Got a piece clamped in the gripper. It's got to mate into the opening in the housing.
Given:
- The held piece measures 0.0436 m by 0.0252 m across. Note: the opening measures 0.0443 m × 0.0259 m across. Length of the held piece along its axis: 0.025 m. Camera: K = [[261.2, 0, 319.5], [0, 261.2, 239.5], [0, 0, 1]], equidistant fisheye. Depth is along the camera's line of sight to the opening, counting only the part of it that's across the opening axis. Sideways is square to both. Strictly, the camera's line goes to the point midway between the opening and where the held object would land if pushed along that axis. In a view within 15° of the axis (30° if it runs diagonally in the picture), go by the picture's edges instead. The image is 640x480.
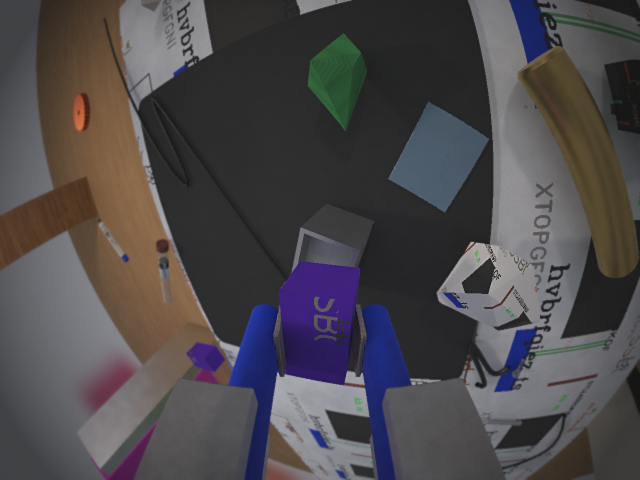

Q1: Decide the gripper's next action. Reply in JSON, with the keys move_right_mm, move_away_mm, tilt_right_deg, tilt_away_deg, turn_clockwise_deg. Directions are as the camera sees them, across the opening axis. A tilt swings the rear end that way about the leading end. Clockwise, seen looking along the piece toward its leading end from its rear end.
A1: {"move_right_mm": -11.3, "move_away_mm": 5.4, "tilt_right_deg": -5, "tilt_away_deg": 9, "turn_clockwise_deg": 14}

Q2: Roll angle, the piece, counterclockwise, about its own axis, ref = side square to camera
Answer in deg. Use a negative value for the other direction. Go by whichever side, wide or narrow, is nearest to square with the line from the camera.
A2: 14

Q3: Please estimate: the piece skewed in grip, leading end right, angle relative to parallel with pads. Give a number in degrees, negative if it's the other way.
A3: 13
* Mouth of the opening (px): (318, 277)
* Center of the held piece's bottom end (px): (328, 308)
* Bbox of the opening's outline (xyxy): [290, 233, 353, 315]
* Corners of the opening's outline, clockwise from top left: (304, 233), (353, 252), (331, 315), (290, 297)
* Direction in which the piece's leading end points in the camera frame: [0.23, -0.34, 0.91]
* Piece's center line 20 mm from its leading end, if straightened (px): (311, 339)
